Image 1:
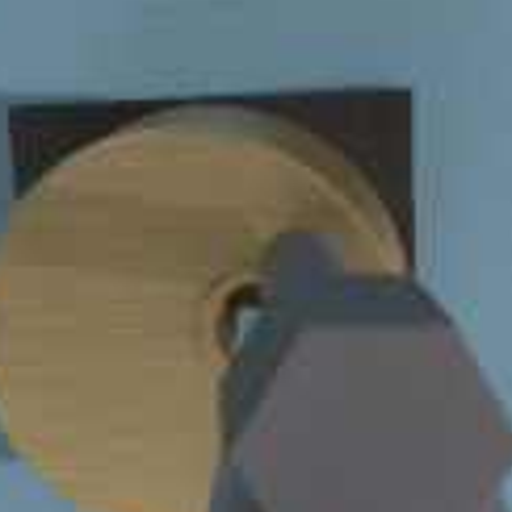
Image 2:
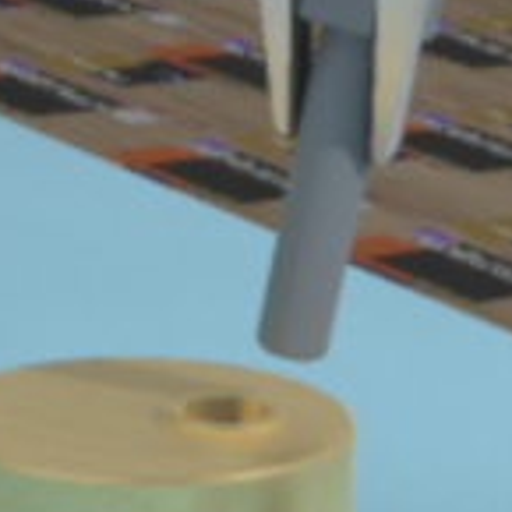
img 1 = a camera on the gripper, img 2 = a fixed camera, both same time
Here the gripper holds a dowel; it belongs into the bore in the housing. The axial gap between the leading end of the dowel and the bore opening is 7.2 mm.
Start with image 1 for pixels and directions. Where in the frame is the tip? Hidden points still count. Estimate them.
(298, 267)
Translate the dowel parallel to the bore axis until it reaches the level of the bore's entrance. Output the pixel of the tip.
(303, 254)
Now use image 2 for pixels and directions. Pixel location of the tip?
(290, 350)
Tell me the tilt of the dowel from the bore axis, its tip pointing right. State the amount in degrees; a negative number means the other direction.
-10
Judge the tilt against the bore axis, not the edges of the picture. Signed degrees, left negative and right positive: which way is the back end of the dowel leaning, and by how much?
+10°
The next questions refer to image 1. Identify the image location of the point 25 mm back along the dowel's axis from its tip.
(317, 312)
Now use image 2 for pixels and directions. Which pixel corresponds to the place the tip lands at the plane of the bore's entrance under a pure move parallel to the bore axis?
(288, 396)
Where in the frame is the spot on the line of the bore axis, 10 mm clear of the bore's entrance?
(225, 344)
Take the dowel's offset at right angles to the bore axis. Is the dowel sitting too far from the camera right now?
Yes
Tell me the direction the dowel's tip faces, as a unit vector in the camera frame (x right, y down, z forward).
[-0.20, 0.90, 0.39]
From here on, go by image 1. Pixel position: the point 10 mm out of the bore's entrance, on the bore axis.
(253, 351)
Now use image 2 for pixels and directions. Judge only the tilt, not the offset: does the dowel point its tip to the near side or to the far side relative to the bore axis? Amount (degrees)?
1 degree to the far side
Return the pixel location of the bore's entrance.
(223, 409)
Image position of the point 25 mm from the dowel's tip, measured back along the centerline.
(324, 191)
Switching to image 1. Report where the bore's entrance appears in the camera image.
(262, 329)
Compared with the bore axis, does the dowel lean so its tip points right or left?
Left
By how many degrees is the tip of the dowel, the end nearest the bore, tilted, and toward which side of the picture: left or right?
8° to the left
